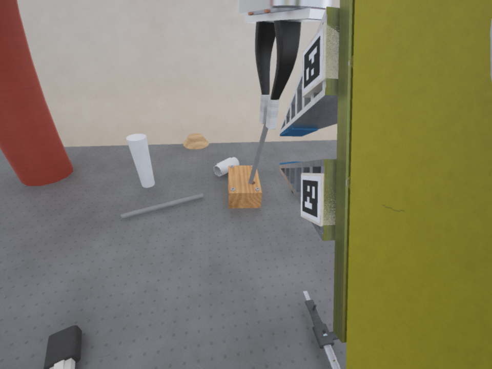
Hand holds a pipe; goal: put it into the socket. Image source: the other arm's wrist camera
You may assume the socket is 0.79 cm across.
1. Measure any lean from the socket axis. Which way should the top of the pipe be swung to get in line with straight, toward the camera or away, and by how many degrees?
Away from the camera, 3°

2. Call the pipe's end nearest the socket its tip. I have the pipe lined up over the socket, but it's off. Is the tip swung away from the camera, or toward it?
Away from the camera.

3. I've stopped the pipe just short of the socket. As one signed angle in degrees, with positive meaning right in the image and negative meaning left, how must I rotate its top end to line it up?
-10°

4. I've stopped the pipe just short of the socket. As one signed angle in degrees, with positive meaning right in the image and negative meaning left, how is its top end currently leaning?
10°

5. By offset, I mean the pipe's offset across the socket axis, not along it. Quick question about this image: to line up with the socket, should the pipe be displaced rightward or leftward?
It should be displaced rightward.
